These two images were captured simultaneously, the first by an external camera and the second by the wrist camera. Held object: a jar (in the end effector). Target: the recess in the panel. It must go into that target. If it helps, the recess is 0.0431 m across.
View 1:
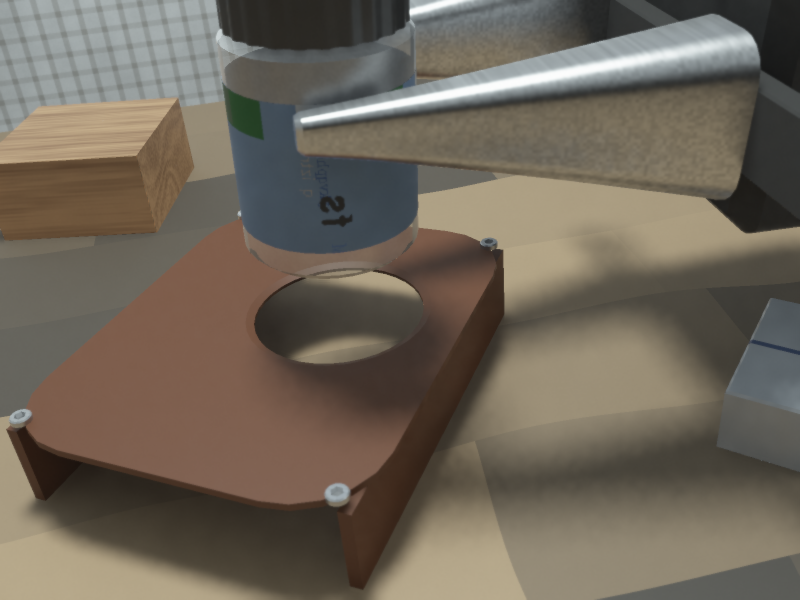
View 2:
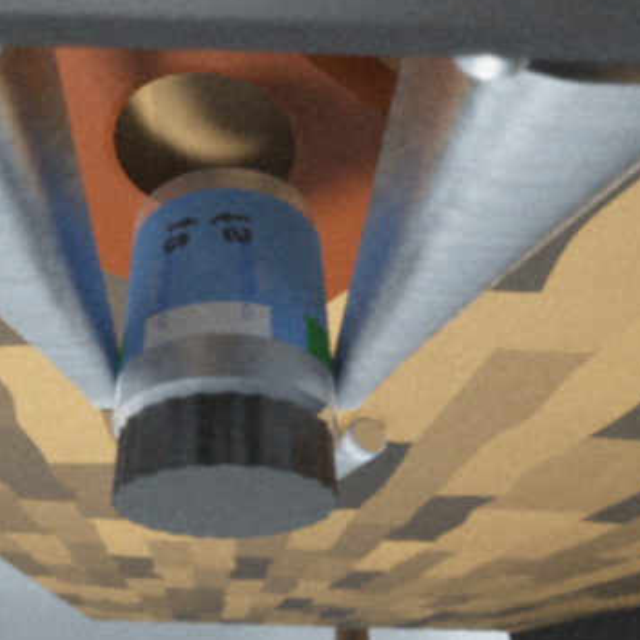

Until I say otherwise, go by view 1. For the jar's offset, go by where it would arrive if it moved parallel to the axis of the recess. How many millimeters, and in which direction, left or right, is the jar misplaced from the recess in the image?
1.0 mm, right
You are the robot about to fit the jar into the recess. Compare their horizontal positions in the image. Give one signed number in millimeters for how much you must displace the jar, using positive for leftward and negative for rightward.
+1.0 mm
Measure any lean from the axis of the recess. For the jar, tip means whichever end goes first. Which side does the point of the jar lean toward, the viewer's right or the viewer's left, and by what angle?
The viewer's left, 3°
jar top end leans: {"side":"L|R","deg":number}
{"side":"R","deg":3}
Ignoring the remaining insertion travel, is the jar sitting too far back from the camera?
No.
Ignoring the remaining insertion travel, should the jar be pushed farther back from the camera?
Yes.
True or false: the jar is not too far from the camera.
True
